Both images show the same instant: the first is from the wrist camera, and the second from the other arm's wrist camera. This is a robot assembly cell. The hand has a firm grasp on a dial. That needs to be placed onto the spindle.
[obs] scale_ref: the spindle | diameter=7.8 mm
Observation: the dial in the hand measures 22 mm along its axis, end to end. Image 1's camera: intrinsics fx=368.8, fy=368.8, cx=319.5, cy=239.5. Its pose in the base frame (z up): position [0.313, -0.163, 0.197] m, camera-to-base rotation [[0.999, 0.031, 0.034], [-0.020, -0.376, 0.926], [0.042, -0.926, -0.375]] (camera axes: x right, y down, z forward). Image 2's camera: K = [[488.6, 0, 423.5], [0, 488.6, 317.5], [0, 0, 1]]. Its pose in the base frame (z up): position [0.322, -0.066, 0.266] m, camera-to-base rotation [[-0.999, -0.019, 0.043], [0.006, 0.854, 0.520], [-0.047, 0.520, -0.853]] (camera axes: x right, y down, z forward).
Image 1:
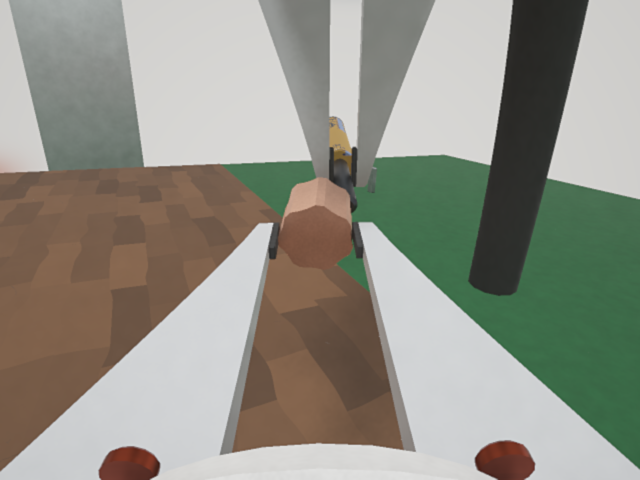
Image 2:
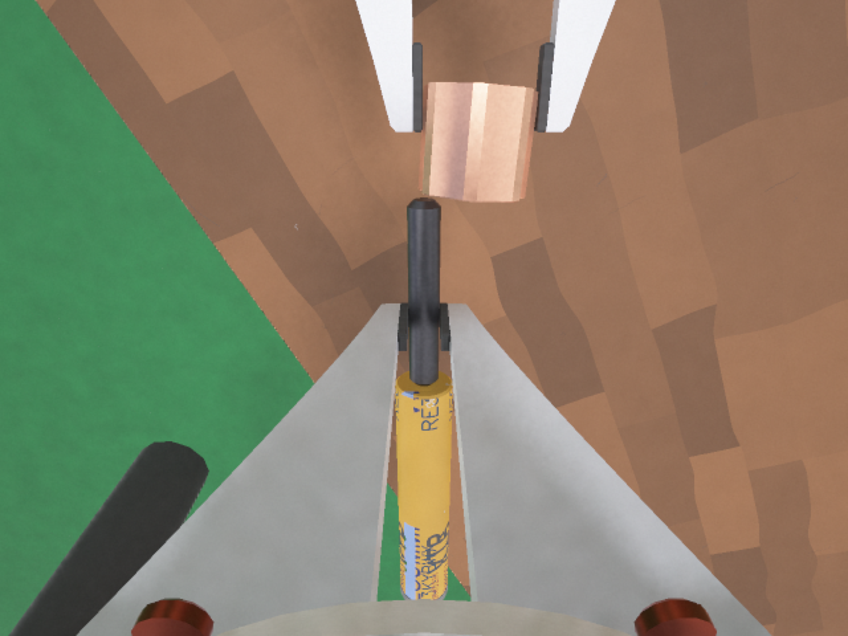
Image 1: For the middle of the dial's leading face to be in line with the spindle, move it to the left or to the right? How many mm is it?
10.5 mm right
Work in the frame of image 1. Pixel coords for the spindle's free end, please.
(347, 206)
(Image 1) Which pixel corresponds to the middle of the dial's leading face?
(319, 208)
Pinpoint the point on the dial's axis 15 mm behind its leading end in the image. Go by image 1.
(316, 228)
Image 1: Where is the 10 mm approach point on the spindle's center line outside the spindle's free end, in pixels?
(349, 218)
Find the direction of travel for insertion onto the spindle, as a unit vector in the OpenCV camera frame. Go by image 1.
[-0.01, -0.49, 0.87]
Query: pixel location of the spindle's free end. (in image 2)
(423, 199)
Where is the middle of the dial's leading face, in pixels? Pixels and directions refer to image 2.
(470, 194)
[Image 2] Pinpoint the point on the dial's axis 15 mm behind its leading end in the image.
(477, 123)
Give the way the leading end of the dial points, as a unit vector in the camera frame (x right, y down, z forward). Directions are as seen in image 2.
[-0.06, 0.93, 0.36]
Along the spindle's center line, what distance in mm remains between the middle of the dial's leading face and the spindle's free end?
1.0 mm
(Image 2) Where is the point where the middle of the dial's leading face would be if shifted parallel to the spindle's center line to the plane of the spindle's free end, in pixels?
(470, 199)
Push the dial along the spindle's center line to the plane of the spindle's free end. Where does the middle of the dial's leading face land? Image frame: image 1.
(319, 206)
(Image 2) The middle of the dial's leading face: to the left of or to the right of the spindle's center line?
Right
